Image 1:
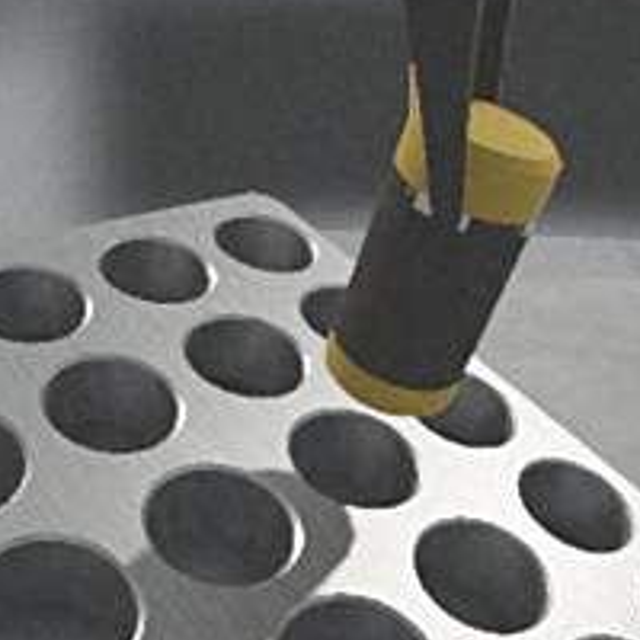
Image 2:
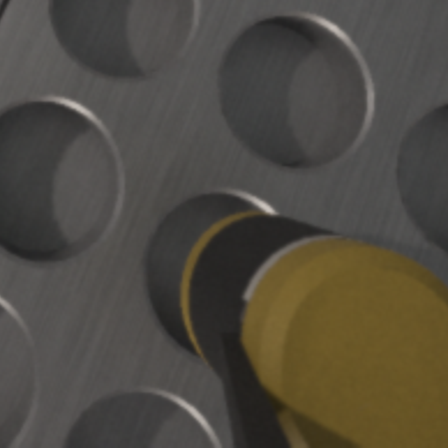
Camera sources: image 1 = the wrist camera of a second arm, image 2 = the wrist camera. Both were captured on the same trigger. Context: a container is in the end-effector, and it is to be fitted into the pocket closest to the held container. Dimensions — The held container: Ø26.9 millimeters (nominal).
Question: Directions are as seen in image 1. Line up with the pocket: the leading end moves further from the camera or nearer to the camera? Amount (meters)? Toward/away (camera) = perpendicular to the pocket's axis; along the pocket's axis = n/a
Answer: 0.001 m further
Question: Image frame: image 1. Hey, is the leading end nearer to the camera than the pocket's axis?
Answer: Yes
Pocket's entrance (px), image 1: (356, 456)
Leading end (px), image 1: (386, 378)
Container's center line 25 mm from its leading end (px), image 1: (429, 274)
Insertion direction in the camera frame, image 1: [-0.34, 0.74, 0.57]
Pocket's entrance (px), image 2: (224, 277)
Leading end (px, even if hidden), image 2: (259, 298)
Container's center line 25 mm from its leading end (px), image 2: (303, 326)
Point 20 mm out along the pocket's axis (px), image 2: (249, 293)
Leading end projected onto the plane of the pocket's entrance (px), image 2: (229, 279)
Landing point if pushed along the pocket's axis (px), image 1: (353, 458)
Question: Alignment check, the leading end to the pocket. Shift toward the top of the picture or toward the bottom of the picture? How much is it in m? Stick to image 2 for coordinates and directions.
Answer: 0.000 m
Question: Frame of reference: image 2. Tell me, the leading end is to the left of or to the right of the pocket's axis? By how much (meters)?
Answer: 0.001 m right
